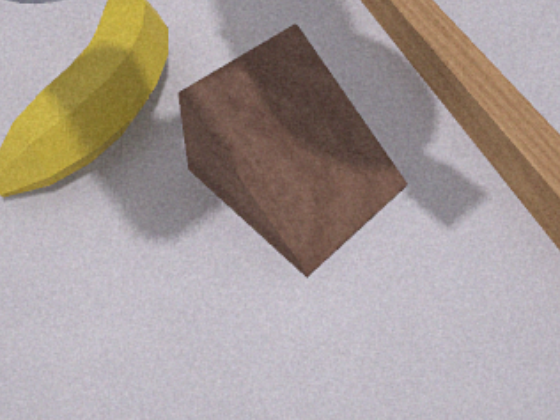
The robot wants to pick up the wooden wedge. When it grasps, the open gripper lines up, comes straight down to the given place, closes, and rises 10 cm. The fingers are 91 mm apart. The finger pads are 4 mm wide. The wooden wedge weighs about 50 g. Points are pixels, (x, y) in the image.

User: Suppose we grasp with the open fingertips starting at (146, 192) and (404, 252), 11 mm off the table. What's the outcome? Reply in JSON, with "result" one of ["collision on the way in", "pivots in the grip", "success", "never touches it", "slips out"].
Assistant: {"result": "slips out"}
